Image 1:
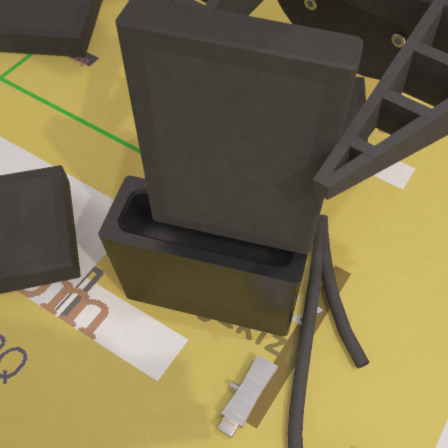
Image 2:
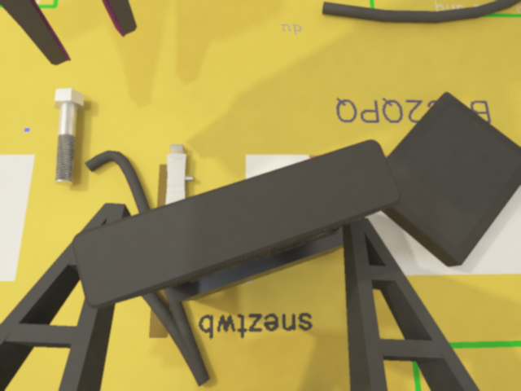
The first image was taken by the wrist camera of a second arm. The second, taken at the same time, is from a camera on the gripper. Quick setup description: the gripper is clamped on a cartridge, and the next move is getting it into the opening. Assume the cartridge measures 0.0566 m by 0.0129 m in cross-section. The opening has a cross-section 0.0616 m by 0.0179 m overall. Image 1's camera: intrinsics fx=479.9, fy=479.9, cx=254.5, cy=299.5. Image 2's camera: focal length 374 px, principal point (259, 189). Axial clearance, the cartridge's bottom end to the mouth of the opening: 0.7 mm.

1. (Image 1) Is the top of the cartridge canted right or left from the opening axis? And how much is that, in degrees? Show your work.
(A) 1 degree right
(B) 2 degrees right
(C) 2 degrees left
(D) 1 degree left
Leading end at (234, 224)
50 mm back along its center line: (237, 102)
If it were straight, that would be at (233, 111)
The difference has a component of 5.3 px right
At about 3.8 px/mm, that's 5.3 / 3.8 = 1.4 mm
Its top leans asin(1.4 / 50) = 2° that way, so its leading end points left
=> B
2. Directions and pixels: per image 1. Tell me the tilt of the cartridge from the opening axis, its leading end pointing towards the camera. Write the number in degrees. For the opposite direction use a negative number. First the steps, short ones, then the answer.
If it were straight, the cartridge would be seen about 36° from end-on
It's seen about 40° from end-on
Its top leans 40 - 36 = 4° farther from the camera, so its leading end points closer to the camera
=> +4
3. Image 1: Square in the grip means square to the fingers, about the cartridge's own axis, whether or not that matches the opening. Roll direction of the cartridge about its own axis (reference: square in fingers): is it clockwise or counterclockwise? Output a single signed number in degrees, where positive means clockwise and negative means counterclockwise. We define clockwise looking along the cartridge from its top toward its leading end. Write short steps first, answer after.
Across its leading end, its midline runs from (159, 208) to (310, 241)
Square in the fingers, that would run from (173, 188) to (299, 263)
So it's rolled about 22° counterclockwise
=> -22
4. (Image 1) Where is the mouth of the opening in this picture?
(208, 226)
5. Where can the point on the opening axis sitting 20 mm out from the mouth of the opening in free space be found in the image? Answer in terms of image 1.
(205, 189)
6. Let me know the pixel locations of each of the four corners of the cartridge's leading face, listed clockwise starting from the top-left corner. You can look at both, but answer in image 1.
(164, 196), (313, 228), (307, 254), (153, 220)
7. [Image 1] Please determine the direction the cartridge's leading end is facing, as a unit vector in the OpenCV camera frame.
[-0.06, 0.51, 0.86]
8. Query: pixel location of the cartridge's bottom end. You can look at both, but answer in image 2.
(239, 243)
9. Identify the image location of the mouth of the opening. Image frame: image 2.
(259, 229)
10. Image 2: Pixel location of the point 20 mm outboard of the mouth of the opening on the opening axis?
(262, 218)
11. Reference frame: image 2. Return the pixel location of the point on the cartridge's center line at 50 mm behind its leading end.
(241, 229)
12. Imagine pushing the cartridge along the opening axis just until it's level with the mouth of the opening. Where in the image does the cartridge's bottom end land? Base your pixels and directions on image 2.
(239, 244)
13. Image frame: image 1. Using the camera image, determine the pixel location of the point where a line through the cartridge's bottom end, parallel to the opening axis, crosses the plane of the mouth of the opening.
(234, 225)
